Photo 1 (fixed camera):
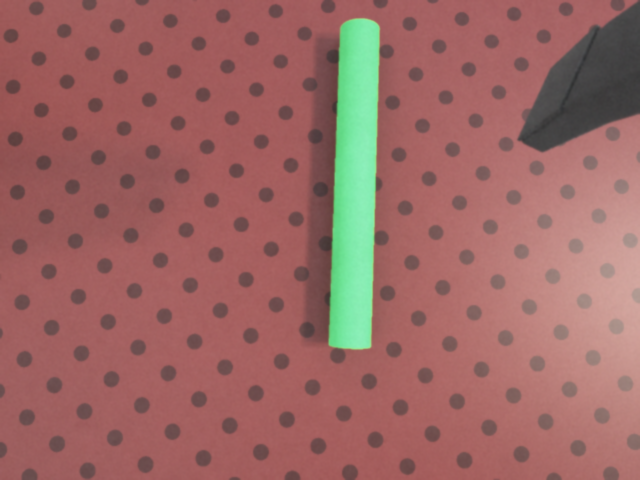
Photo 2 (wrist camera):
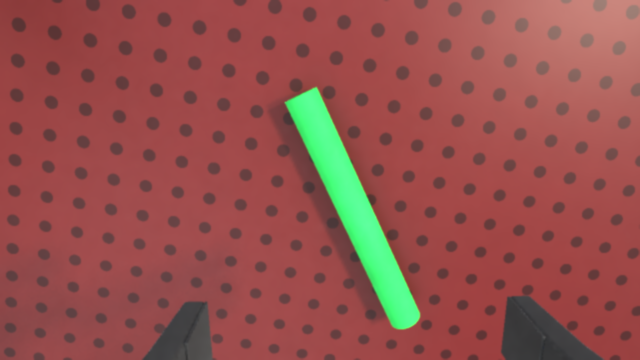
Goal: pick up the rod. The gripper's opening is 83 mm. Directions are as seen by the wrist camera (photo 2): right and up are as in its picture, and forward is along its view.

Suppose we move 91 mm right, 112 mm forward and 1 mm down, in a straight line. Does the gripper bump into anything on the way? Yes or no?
No

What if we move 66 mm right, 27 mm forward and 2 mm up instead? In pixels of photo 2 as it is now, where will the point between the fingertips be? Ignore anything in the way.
(540, 294)
